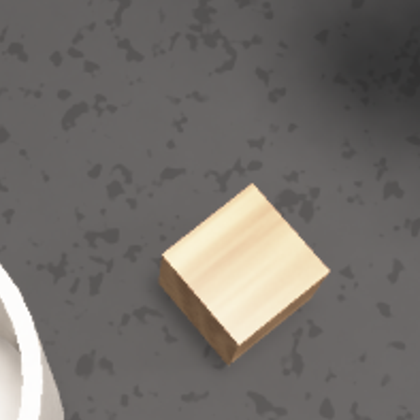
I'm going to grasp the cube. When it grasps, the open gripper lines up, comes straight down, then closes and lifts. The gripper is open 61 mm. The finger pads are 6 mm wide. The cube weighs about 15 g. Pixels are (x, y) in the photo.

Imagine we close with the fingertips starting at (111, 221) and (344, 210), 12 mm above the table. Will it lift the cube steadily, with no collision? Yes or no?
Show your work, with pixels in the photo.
Way in: clear.
The fingers overlap it by 17 mm from their tips.
They only catch its edge, so the first finger pushes it aside.
Answer: No
